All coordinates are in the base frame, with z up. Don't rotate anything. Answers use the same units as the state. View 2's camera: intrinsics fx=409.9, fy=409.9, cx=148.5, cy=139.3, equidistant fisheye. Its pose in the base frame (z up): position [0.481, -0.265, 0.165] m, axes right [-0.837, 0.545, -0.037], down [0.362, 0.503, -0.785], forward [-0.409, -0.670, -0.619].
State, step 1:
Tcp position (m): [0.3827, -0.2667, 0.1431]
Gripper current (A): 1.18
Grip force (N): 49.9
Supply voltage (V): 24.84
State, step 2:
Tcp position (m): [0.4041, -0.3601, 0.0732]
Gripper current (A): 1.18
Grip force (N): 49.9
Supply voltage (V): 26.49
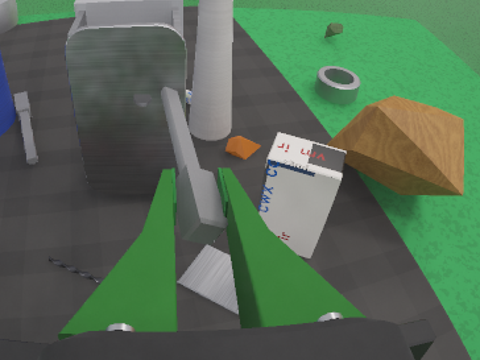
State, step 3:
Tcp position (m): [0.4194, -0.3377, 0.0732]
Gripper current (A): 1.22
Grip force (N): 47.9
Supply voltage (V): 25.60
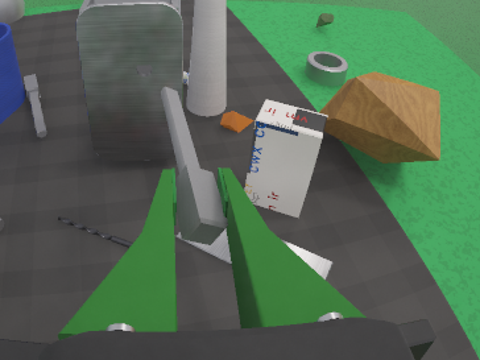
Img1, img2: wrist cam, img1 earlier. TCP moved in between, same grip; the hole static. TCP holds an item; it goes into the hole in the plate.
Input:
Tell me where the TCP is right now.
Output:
[0.4194, -0.3377, 0.0732]
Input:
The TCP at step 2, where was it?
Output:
[0.4041, -0.3601, 0.0732]
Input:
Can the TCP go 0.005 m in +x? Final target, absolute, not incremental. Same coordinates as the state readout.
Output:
[0.4244, -0.3377, 0.0732]
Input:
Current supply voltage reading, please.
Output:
25.60 V
